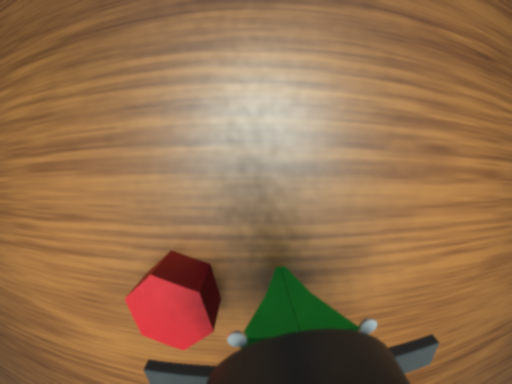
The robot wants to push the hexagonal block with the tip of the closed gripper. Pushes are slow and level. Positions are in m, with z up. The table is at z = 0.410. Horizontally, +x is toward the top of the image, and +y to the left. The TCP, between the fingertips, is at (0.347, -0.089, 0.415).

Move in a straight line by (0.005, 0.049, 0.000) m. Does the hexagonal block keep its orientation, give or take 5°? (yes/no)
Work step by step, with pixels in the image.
The push goes from (280, 275) to (191, 265).
In the image, it goes mostly left.
The center of mass is at (176, 300). Projected to the push's height, it's at (181, 290).
The push's line passes above the center of mass.
Pushing left, above the center of mass, turns it counterclockwise.
Answer: no

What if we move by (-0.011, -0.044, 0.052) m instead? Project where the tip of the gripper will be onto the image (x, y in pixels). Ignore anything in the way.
(390, 344)

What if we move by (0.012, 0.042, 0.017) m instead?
(195, 268)

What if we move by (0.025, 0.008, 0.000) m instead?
(267, 231)
